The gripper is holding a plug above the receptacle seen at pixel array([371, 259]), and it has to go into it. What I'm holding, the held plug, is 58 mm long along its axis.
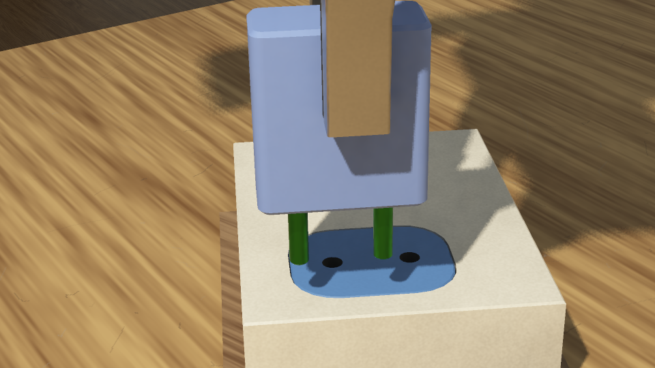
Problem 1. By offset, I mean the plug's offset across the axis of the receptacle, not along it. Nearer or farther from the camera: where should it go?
farther

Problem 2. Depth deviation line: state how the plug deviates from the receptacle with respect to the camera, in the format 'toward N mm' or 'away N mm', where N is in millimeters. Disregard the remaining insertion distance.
toward 18.1 mm

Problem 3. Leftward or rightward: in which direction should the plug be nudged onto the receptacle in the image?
Rightward

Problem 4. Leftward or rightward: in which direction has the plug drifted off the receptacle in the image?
Leftward
